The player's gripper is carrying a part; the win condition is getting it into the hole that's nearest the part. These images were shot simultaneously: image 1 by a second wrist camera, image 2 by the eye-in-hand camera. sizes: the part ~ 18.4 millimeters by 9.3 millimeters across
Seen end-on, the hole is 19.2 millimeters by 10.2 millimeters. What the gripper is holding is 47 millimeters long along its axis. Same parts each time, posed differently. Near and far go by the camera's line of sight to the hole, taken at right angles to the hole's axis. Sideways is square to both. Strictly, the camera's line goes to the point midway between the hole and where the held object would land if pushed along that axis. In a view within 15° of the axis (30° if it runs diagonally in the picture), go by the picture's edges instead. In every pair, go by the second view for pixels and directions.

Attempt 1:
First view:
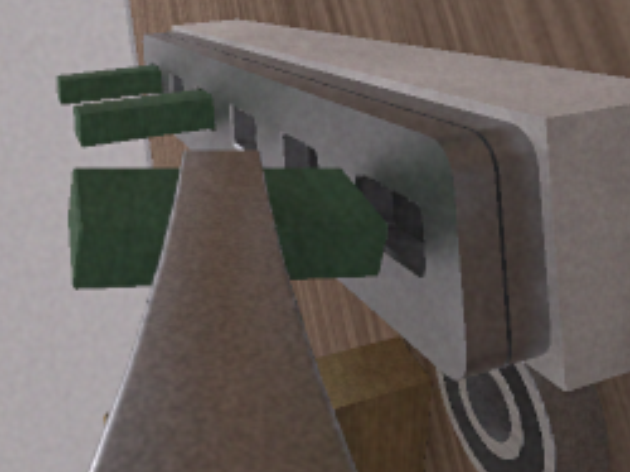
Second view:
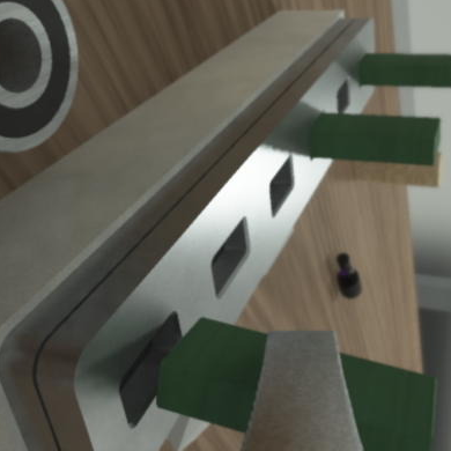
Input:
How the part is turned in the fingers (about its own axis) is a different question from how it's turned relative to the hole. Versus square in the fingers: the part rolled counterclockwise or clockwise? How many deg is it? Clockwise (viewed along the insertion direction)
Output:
0.3° counterclockwise
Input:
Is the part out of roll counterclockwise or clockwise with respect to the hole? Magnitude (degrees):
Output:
13.9° clockwise
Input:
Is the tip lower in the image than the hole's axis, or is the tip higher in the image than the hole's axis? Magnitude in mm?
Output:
2.2 mm higher
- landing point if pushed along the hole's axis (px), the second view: (162, 355)
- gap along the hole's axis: 3.5 mm

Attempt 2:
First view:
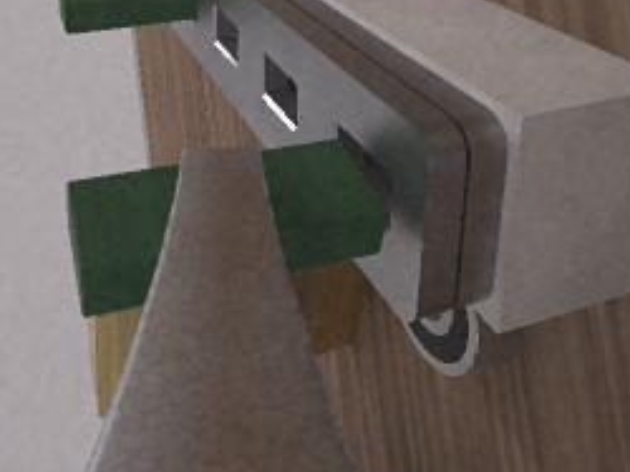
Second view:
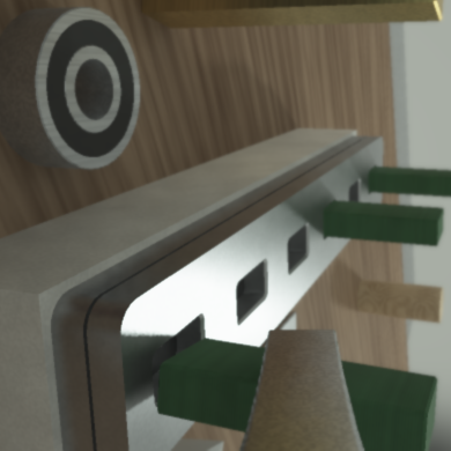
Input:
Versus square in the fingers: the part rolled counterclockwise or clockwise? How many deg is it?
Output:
12.4° clockwise
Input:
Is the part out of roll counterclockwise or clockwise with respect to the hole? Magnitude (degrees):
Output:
10.6° clockwise
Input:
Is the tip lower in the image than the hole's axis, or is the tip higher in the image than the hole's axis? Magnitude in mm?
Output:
2.8 mm lower
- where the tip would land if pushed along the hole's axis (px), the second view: (168, 370)
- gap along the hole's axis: 3.0 mm

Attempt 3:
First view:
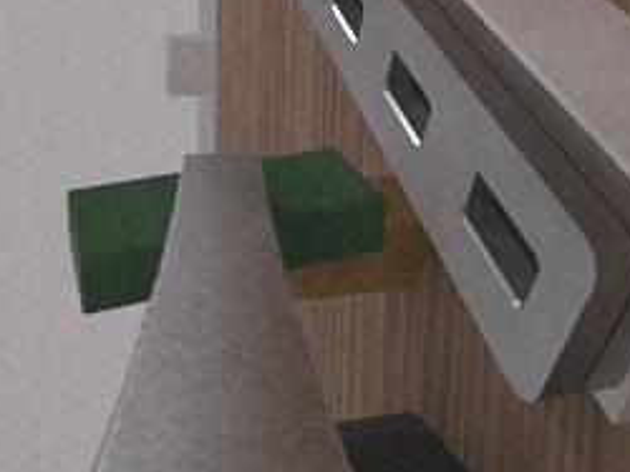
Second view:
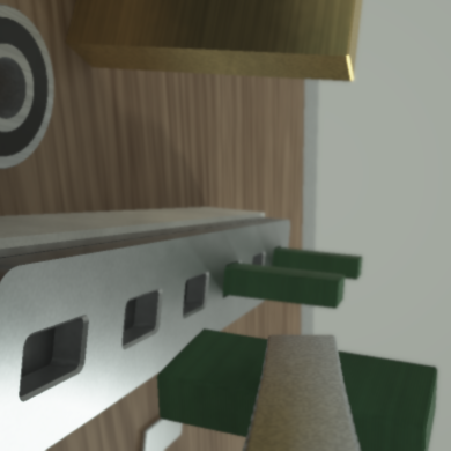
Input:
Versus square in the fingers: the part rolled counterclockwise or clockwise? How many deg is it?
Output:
0.0°
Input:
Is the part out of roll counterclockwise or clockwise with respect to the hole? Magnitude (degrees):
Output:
15.6° counterclockwise
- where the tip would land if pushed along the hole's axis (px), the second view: (81, 355)
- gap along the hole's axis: 21.1 mm

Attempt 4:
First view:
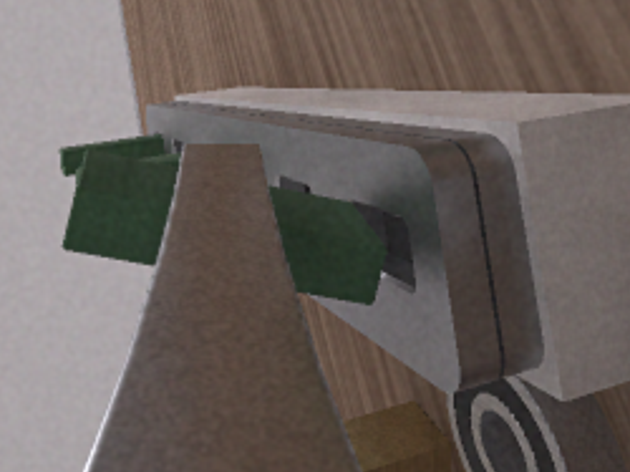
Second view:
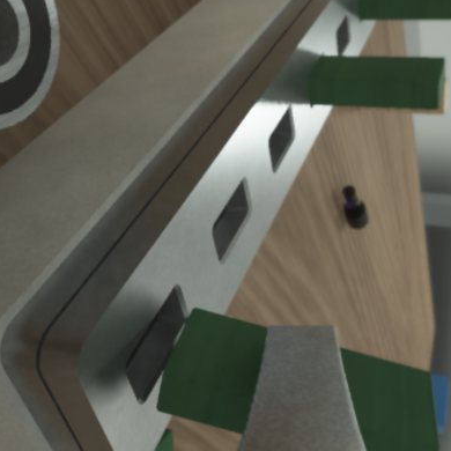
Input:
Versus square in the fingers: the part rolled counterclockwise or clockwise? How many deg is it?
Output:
10.5° counterclockwise
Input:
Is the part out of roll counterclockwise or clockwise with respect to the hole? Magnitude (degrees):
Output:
13.0° clockwise
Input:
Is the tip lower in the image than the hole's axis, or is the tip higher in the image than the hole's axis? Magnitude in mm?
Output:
1.9 mm lower
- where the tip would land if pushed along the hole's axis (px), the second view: (154, 351)
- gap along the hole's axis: 4.2 mm

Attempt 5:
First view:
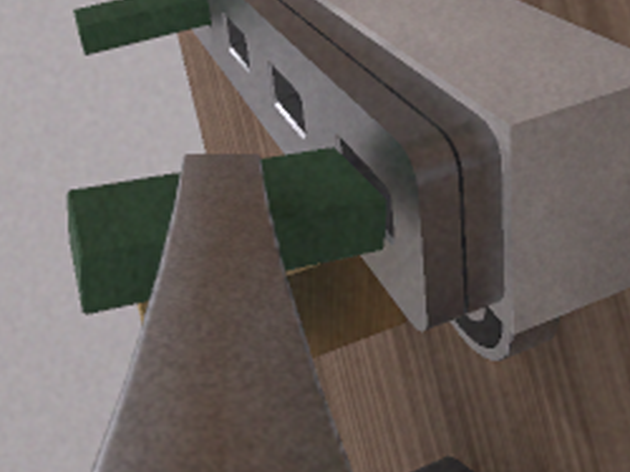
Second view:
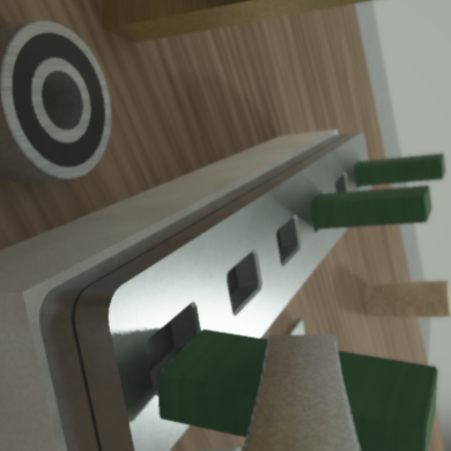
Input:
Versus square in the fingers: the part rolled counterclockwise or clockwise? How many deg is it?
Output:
0.0°
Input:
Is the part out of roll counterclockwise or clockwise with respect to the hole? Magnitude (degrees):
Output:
1.8° counterclockwise
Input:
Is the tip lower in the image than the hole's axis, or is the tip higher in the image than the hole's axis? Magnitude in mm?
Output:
4.6 mm lower
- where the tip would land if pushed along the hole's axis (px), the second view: (167, 370)
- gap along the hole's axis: 3.3 mm

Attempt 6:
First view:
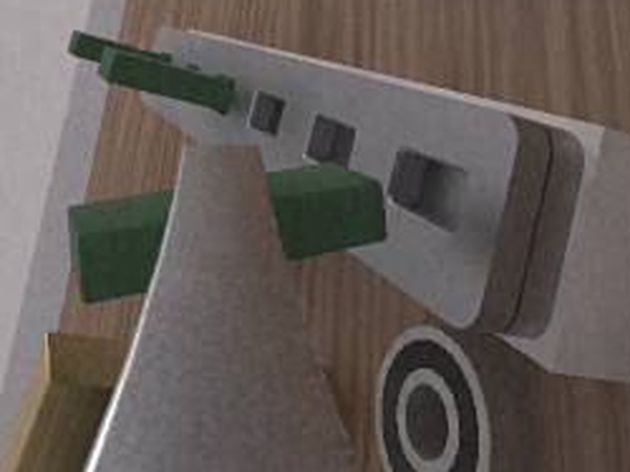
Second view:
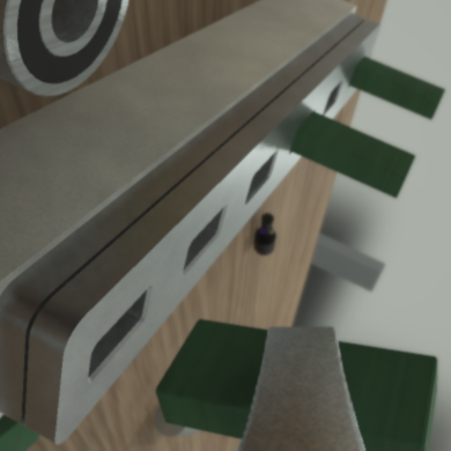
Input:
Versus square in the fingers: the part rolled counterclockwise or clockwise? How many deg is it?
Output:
17.9° counterclockwise
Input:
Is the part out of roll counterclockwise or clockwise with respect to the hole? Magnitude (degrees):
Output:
4.3° counterclockwise
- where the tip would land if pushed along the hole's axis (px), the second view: (113, 331)
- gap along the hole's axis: 15.4 mm
